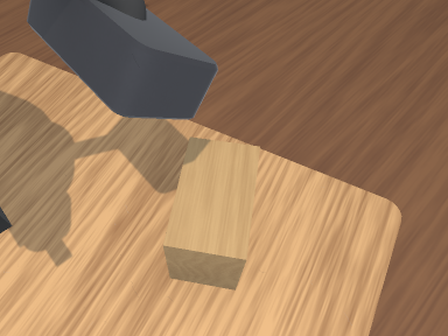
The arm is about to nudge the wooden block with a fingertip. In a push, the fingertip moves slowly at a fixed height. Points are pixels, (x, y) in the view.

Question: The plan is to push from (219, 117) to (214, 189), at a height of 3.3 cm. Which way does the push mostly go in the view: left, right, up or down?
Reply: down

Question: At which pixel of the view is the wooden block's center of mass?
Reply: (213, 215)

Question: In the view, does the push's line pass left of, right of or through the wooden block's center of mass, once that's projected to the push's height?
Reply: Through it

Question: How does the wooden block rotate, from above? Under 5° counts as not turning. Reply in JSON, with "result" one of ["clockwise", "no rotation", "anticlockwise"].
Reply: {"result": "no rotation"}
